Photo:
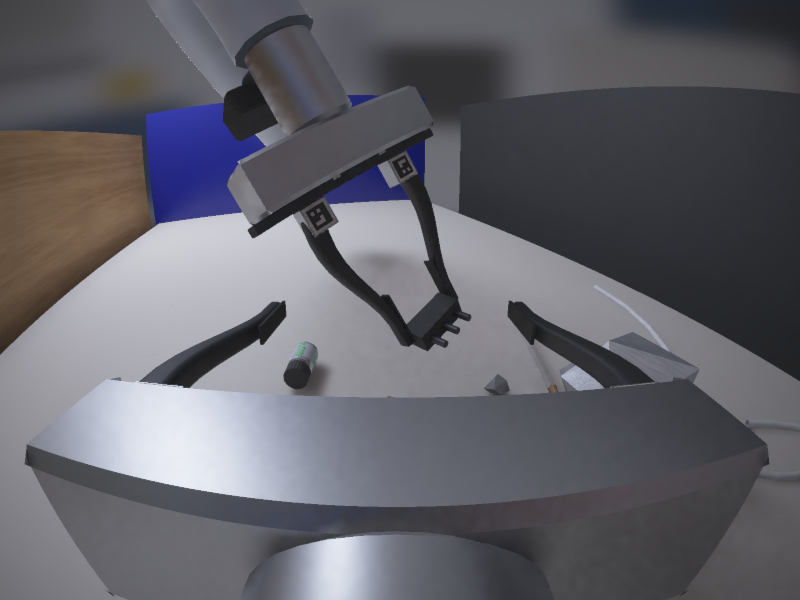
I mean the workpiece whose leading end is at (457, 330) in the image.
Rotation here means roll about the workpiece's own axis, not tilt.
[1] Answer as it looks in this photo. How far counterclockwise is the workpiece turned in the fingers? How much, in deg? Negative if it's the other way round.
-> 5
